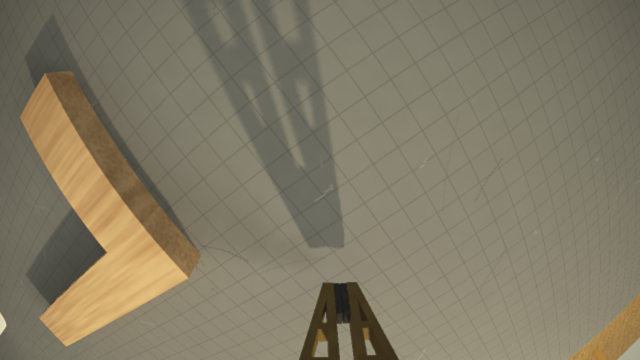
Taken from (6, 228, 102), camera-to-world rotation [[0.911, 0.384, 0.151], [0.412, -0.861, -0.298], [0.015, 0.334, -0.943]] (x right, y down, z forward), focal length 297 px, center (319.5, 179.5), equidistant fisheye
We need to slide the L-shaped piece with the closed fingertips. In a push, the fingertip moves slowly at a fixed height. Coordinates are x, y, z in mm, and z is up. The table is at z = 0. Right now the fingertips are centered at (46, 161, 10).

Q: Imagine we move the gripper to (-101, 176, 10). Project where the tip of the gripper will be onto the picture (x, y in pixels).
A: (40, 118)

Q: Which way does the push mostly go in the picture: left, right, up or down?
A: left

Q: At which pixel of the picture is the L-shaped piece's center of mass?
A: (89, 260)

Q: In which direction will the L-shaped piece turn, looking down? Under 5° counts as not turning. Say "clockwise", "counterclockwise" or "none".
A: counterclockwise
